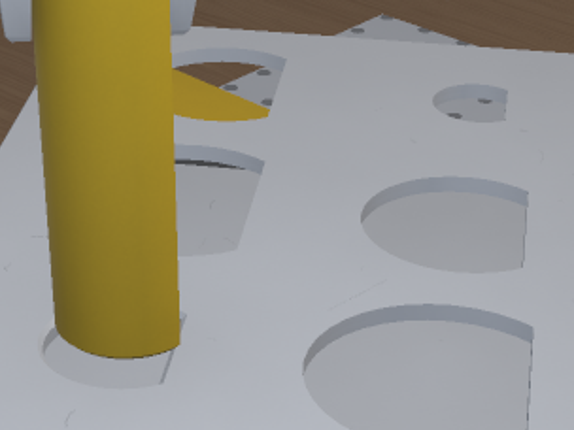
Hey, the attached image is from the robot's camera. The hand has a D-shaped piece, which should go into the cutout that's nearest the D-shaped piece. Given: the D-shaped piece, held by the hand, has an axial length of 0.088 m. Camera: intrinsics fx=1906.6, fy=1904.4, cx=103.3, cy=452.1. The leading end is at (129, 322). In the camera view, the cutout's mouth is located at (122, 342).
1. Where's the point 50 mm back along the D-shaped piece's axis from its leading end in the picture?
(117, 79)
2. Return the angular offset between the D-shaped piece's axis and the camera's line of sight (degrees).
59 degrees
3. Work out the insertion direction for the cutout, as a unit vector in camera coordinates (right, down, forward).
[0.01, 0.82, 0.57]
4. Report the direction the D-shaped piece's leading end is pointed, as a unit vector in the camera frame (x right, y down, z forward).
[0.05, 0.82, 0.58]
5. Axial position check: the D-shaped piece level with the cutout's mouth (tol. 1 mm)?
No
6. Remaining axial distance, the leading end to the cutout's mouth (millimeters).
5.7 mm
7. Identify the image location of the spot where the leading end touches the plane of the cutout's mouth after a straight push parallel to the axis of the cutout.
(129, 347)
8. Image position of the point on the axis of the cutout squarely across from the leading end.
(122, 317)
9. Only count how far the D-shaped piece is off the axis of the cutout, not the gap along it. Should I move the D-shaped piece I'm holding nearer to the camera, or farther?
I should move it farther.
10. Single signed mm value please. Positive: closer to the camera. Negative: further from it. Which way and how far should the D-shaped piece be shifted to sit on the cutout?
-2.0
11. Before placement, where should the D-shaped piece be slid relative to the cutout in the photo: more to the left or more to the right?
It should be slid more to the left.
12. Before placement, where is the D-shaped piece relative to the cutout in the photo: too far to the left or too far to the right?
It's too far to the right.
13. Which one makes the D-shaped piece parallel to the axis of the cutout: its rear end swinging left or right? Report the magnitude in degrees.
Right, 2 degrees
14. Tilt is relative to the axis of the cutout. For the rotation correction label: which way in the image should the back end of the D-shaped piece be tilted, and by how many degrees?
Right, 2°
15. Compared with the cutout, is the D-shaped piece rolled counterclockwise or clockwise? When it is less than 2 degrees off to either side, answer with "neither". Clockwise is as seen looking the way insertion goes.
Counterclockwise
